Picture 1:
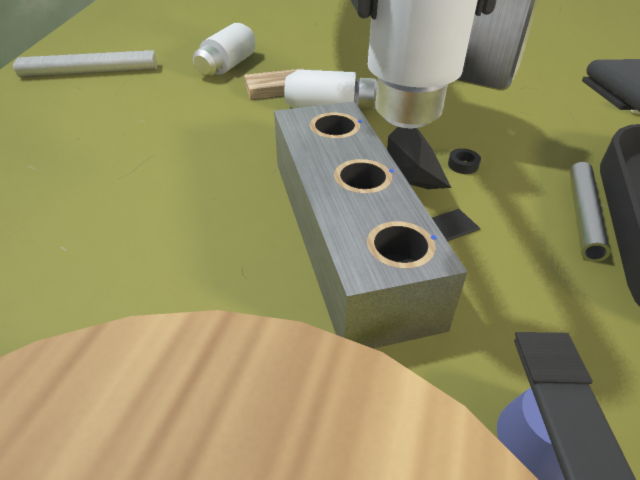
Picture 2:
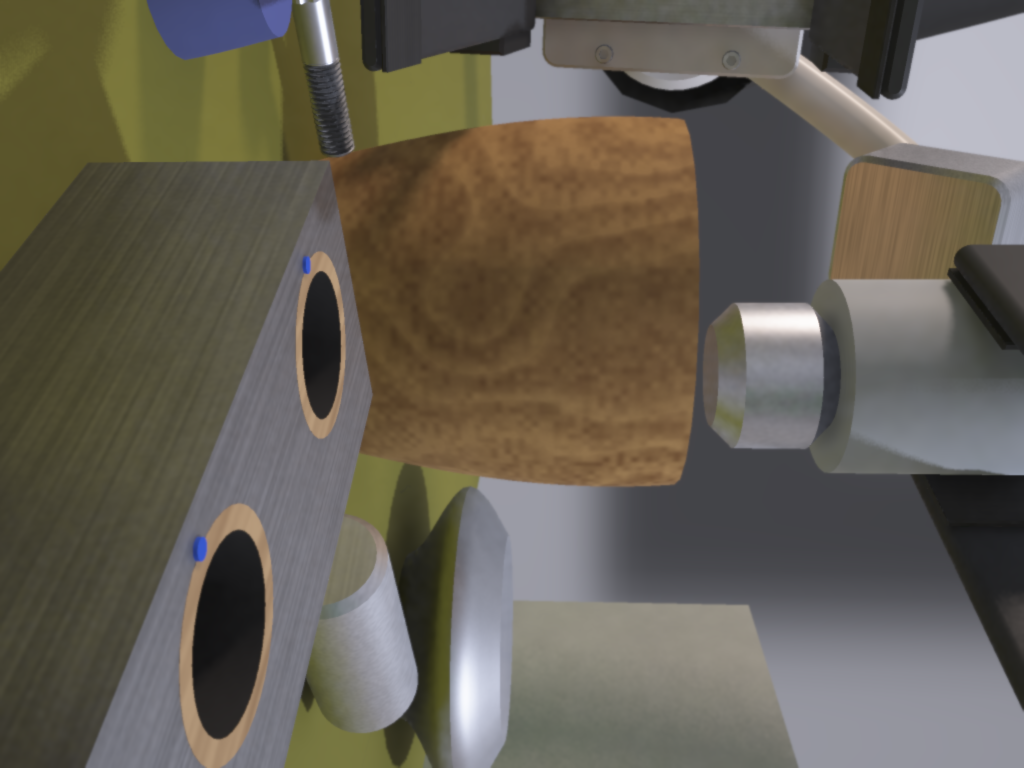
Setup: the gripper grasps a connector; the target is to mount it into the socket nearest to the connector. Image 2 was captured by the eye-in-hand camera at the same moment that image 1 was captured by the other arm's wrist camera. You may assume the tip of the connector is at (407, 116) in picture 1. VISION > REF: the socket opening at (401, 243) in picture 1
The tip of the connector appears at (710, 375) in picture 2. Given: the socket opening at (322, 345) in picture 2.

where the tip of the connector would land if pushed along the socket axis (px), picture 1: (389, 244)
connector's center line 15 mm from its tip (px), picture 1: (415, 62)
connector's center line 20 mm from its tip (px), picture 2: (875, 376)
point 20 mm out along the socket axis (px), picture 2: (483, 346)
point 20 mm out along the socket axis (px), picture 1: (408, 197)
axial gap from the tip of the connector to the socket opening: 48 mm
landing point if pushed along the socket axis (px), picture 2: (327, 373)
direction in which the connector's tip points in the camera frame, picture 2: [-1.00, -0.01, 0.06]
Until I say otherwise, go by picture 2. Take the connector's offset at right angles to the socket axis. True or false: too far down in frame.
True
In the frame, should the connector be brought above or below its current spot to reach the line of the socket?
Above
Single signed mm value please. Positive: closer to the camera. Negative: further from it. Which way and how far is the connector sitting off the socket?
-2
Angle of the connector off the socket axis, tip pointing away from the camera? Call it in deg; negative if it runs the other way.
0.0
